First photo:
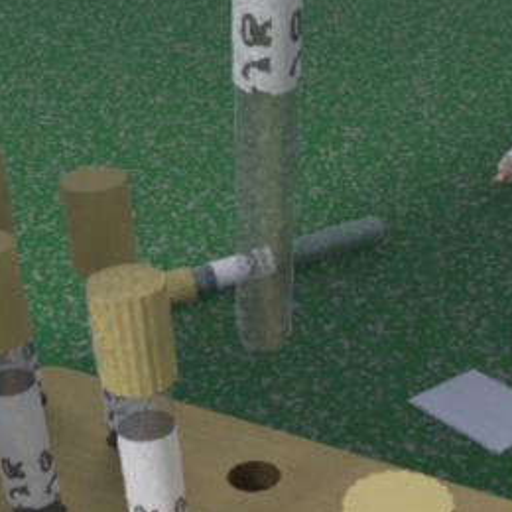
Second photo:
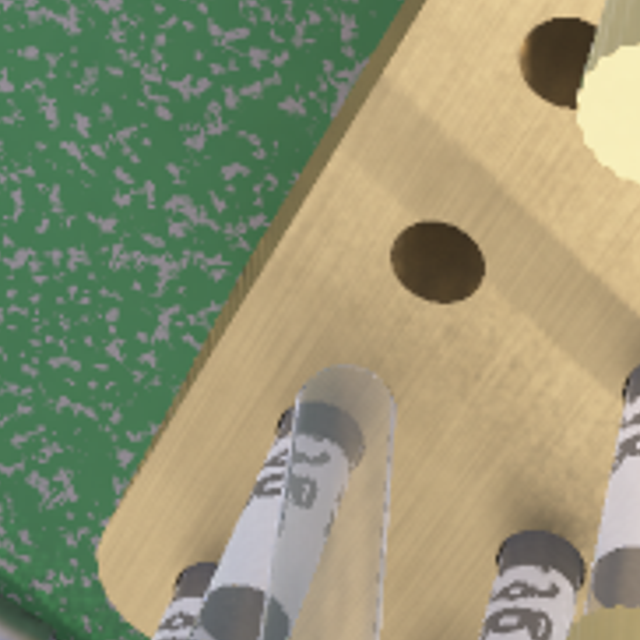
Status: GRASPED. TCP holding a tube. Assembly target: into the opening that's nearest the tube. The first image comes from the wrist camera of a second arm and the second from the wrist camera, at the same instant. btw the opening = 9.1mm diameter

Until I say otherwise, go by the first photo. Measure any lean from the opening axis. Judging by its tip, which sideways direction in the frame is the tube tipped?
Left
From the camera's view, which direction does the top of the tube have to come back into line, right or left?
Left
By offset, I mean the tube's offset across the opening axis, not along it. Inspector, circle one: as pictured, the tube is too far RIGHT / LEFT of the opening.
Right
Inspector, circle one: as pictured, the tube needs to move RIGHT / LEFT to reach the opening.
Left
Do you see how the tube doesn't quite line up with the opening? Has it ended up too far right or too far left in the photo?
It's ended up too far right.
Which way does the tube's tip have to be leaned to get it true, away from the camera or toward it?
Toward
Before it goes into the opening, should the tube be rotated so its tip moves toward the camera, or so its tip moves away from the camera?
It should be rotated so its tip moves toward the camera.
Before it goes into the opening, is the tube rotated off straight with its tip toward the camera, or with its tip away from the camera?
It's rotated with its tip away from the camera.
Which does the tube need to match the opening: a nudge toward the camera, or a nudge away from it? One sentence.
It needs a nudge toward the camera.
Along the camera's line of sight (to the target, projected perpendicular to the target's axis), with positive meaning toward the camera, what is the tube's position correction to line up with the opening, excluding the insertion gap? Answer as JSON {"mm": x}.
{"mm": 2}
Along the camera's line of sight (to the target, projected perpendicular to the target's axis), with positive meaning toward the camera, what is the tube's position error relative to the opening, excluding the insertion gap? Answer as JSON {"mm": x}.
{"mm": -2}
